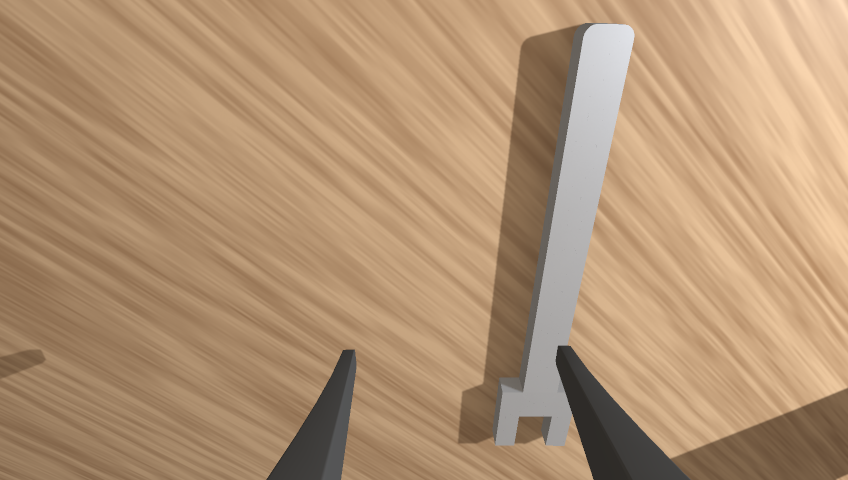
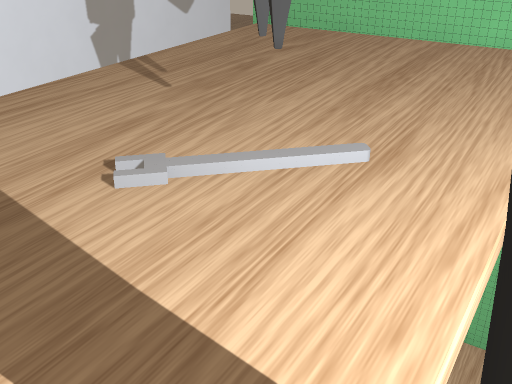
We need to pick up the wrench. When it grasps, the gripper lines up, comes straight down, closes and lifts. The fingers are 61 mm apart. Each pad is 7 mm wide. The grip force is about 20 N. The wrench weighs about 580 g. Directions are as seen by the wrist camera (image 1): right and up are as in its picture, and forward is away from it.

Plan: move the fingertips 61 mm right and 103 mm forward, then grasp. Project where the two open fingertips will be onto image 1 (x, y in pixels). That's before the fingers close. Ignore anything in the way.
(498, 306) and (613, 304)

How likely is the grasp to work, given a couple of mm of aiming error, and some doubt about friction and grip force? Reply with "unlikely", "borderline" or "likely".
unlikely

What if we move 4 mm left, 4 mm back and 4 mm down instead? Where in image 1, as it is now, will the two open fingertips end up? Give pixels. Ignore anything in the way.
(339, 374) and (545, 370)

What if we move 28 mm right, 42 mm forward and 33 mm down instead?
(442, 413) and (595, 410)
